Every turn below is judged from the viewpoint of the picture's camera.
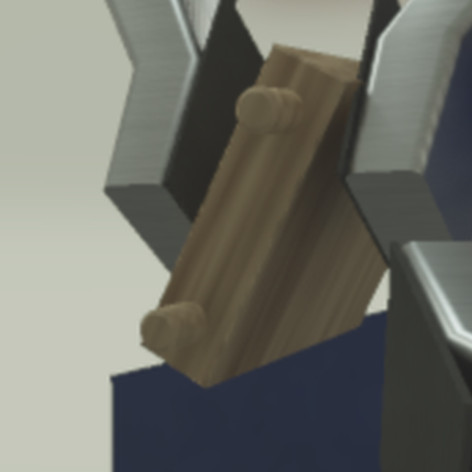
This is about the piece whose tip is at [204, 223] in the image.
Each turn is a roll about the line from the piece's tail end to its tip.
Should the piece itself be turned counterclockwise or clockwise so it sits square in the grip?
counterclockwise
